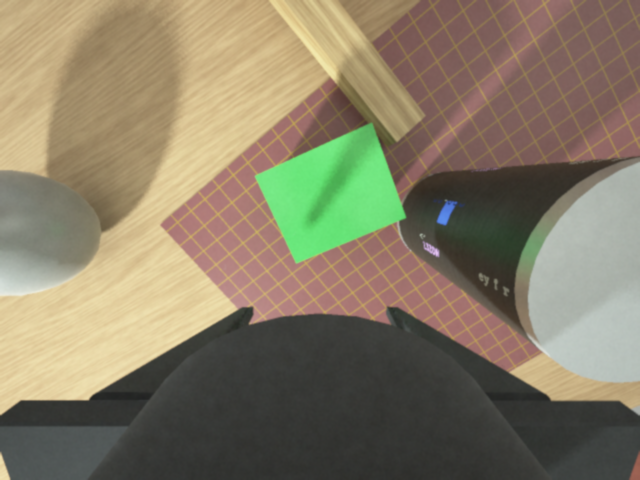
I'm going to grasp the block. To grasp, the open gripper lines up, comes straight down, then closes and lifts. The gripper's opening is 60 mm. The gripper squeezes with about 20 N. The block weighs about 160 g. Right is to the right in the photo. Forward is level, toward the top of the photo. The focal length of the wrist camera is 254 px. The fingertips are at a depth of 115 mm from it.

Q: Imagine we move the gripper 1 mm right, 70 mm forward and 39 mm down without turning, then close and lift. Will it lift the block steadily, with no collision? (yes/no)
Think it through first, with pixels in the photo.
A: Open fingertips: (266, 156) and (377, 156)
Their height above the table: 42 mm
Way in: clear.
The fingers overlap it by 19 mm from their tips.
They meet a corner or a slope.
That's too steep for friction to hold.
Answer: no

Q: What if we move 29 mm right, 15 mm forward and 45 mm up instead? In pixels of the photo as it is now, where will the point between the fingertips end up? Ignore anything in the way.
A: (428, 342)

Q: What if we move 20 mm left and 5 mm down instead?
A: (278, 305)

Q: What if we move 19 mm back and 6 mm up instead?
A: (319, 355)

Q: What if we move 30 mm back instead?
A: (319, 367)
